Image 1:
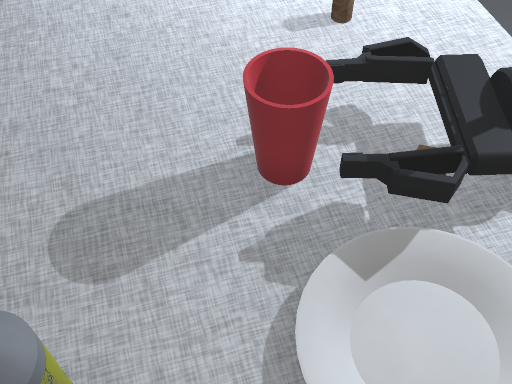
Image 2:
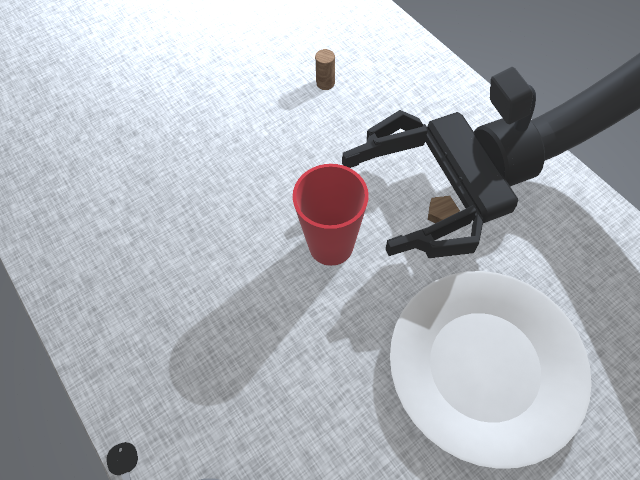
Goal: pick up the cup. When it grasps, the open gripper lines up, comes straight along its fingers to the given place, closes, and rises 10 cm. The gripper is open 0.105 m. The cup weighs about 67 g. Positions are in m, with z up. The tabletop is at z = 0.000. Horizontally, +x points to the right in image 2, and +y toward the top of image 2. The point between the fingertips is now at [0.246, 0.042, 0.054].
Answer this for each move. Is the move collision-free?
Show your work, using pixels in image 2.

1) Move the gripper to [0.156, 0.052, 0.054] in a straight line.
Path of the gripper's tip: [364, 202] to [279, 195]
Height above the table: 0.054 m to 0.054 m
After 0.034 m, a finger hits the cup at [352, 236].
Answer: No
